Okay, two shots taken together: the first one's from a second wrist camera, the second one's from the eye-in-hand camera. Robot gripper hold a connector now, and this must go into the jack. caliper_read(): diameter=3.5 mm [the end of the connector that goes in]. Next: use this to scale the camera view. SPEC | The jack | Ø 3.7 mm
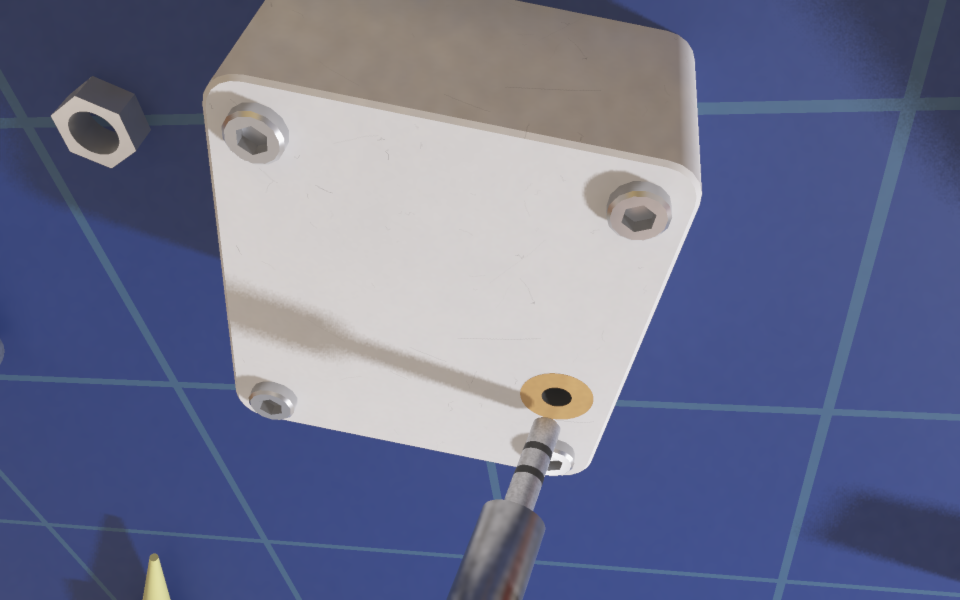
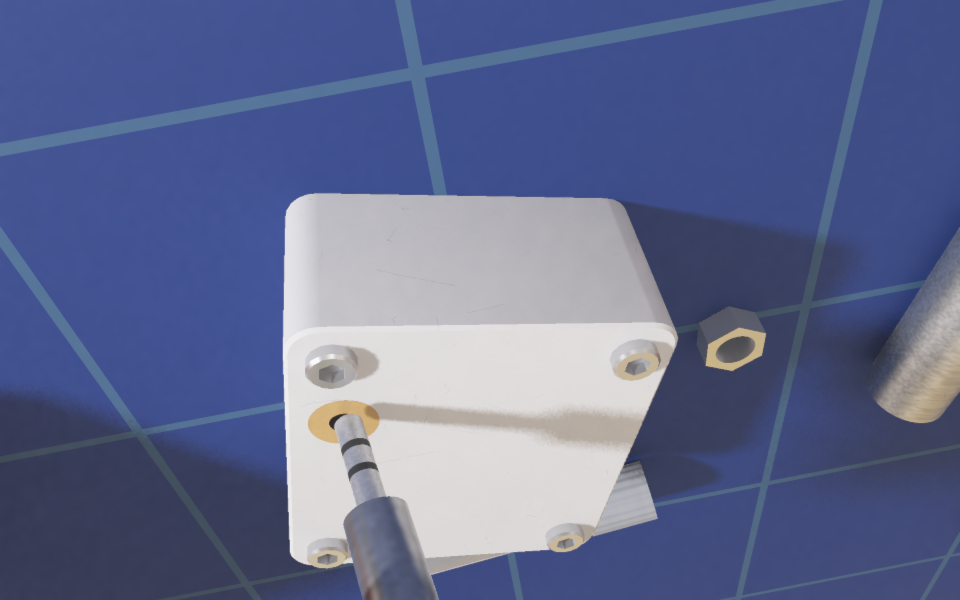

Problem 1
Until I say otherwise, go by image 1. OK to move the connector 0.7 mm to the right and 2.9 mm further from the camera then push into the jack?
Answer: Not yet. That move goes the wrong way. Swing the connector's tail end 11 deg to the right, pivoting on its tip. Move the connector 0.7 mm to the right and 2.9 mm nearer to the camera. Then push it straight in.
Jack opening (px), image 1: (556, 396)
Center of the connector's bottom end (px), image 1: (548, 423)
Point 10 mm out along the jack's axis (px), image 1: (549, 465)
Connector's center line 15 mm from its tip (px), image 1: (510, 527)
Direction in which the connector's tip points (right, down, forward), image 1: [0.33, -0.68, 0.66]
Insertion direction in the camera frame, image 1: [0.15, -0.71, 0.69]
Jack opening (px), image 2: (343, 422)
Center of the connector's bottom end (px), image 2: (347, 420)
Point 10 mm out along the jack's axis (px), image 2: (346, 490)
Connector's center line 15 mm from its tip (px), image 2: (378, 524)
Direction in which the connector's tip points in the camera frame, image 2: [-0.33, -0.67, 0.66]
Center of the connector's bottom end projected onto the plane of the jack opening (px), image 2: (346, 407)
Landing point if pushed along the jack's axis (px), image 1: (549, 410)
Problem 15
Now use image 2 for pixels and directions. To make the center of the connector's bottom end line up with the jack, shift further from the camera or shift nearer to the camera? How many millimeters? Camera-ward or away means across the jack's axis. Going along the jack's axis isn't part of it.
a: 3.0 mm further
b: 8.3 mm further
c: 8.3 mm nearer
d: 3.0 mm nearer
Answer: a
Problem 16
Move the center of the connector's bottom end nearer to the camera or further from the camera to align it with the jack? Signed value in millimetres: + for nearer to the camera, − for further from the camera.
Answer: -3.0
